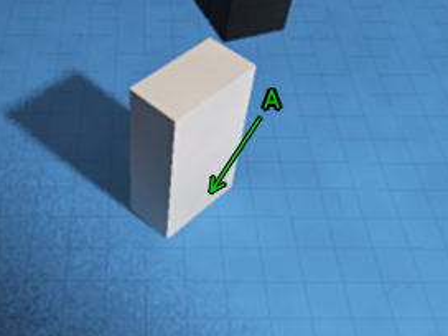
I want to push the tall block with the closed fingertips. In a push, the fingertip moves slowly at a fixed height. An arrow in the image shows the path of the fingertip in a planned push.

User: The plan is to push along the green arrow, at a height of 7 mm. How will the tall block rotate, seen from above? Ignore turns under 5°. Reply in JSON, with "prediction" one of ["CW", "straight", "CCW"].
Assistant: {"prediction": "CW"}
